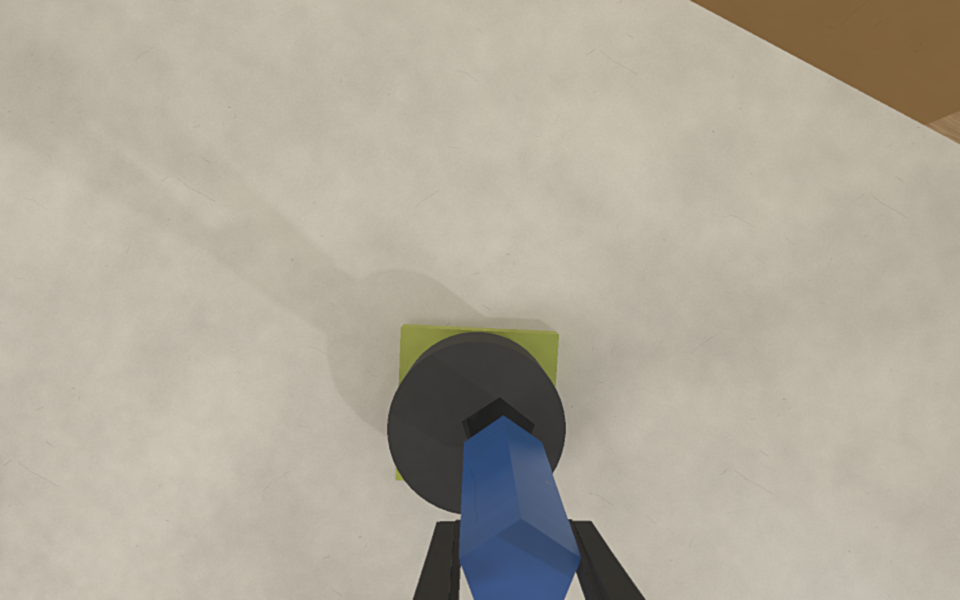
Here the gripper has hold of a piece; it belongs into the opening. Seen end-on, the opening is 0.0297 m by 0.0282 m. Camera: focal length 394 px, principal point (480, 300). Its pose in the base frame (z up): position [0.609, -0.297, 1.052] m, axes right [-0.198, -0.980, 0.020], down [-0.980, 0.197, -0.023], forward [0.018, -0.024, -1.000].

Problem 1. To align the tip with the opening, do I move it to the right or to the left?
left
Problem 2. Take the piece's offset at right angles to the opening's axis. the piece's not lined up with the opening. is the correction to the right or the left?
to the left
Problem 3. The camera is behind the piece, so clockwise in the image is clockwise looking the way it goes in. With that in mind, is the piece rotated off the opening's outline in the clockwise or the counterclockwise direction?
It's rotated off in the counterclockwise direction.
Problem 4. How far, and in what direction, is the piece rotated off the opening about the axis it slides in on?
3 degrees counterclockwise
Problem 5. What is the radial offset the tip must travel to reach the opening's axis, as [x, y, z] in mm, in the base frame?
[2.2, 0.7, 0.2]
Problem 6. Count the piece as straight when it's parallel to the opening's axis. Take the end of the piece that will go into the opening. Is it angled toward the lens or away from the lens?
Toward the lens
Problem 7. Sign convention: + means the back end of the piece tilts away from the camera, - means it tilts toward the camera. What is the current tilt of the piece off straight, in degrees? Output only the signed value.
+4
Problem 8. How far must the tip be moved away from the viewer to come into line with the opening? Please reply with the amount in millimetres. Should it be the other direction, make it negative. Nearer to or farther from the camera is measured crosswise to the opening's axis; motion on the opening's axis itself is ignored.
-2.2
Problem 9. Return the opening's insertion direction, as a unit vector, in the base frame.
[0.09, -0.02, -1.00]
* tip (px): (502, 454)
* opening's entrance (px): (497, 434)
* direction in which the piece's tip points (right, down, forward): [-0.02, -0.15, 0.99]
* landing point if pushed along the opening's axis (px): (500, 439)
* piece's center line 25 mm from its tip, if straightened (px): (508, 491)
